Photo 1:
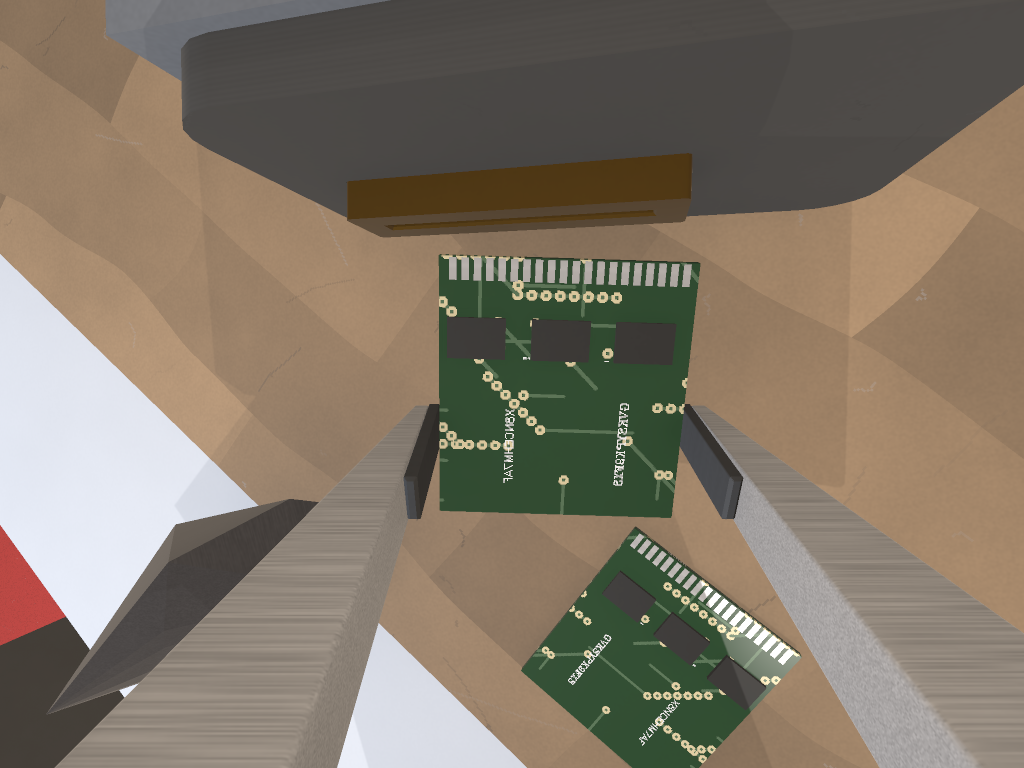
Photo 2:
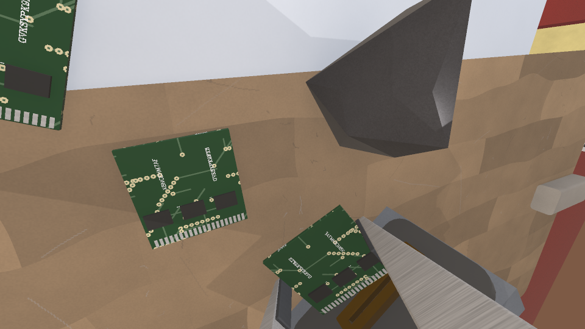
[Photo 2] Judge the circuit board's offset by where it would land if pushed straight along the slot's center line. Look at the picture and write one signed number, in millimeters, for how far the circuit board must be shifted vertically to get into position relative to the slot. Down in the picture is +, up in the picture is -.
-1 mm
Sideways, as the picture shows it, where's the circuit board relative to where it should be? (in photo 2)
Too far left
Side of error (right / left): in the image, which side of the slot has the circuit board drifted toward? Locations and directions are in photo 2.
Left
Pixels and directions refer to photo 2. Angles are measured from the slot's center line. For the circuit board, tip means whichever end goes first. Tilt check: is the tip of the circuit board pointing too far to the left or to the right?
right
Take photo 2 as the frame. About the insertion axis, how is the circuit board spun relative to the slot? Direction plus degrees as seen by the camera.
CW 14°
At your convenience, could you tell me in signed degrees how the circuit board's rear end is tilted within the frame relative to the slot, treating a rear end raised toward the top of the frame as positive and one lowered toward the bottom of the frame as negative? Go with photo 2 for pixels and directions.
+11°
